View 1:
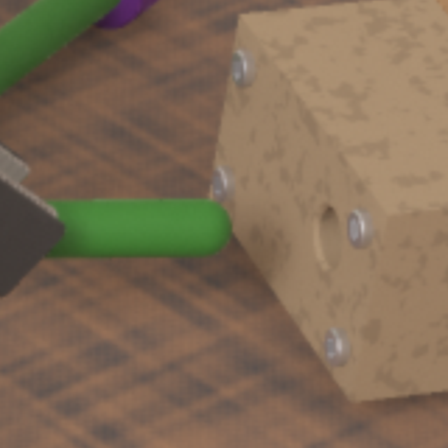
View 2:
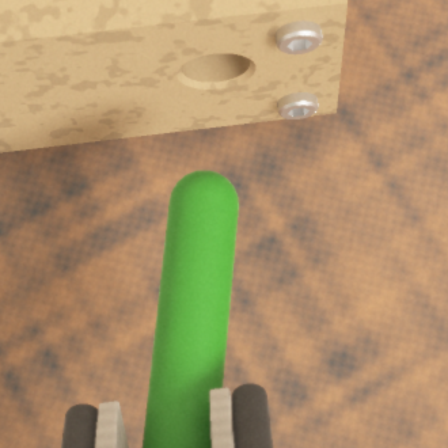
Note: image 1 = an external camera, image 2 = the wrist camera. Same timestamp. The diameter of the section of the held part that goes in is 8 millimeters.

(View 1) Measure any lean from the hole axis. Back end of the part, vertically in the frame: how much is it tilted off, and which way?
6°, up
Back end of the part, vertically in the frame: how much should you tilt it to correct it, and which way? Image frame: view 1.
6°, down
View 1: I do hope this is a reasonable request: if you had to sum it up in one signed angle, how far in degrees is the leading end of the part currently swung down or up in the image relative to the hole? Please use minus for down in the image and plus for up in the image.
-6°
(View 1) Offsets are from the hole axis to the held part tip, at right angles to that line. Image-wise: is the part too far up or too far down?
Too far up
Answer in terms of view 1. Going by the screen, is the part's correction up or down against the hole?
The correction is down on the screen.
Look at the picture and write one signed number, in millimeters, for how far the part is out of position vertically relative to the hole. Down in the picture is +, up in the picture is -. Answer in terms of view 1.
-2.9 mm
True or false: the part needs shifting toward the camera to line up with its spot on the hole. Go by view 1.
True
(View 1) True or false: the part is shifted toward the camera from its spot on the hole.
False
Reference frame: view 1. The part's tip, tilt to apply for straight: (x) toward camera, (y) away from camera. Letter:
y
